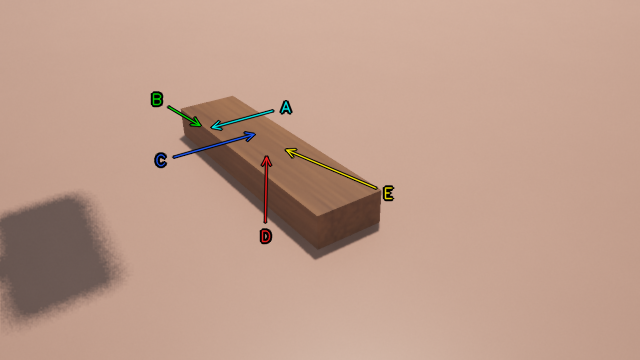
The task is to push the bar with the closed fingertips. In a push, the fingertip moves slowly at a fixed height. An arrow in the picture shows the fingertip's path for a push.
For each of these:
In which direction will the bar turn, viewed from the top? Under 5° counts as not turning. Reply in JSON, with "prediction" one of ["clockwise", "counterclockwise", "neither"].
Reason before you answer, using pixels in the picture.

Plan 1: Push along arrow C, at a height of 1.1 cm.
Center of mass: [267, 158]
Path: [174, 157] to [253, 134]
Looking along the push, its line passes 2.4 cm left of the center of mass.
Pushing on the left turns it clockwise.
Answer: {"prediction": "clockwise"}
